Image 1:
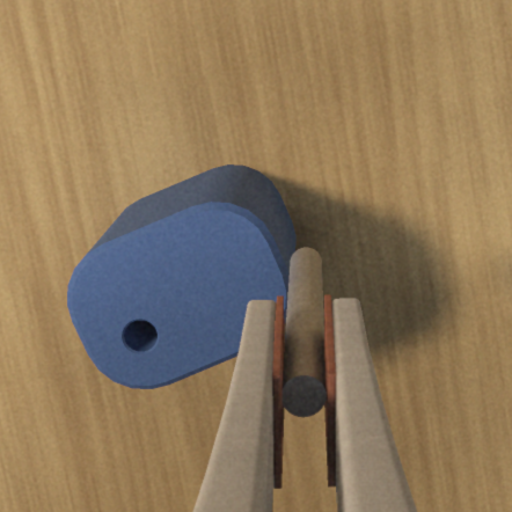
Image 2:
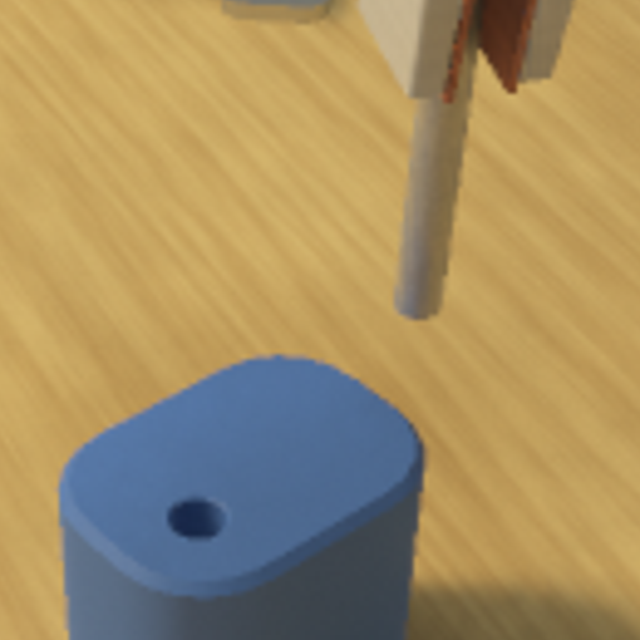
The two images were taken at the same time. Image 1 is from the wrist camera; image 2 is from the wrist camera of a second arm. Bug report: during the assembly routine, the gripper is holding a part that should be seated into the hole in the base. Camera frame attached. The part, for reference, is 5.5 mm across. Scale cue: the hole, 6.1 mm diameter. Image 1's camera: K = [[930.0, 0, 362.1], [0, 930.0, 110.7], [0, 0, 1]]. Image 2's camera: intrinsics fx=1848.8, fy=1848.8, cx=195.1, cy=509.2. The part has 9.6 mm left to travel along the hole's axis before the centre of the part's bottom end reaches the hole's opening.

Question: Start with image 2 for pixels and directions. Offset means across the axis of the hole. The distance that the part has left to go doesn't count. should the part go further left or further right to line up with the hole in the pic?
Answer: further left
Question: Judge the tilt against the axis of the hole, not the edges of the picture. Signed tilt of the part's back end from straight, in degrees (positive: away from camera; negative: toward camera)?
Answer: -2.4°
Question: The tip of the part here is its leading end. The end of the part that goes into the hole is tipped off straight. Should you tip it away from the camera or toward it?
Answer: toward
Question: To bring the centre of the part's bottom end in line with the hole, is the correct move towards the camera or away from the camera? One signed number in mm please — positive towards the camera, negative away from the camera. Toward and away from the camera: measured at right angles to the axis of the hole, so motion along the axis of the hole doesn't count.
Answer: 26.6
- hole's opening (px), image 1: (140, 336)
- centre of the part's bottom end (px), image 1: (306, 262)
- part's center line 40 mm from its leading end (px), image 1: (304, 363)
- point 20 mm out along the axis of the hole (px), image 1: (118, 381)
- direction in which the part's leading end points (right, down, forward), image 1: [-0.05, -0.17, 0.98]
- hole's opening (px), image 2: (198, 517)
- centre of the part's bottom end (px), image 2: (417, 303)
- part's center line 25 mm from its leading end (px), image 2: (441, 116)
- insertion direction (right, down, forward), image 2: [0.00, 0.72, 0.69]
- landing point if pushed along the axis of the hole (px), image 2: (410, 369)
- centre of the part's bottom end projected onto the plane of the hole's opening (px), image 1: (306, 247)
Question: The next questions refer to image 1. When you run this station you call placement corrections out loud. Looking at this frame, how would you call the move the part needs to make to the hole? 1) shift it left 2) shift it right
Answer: 1
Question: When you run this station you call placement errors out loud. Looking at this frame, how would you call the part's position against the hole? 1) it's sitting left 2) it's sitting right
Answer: 2
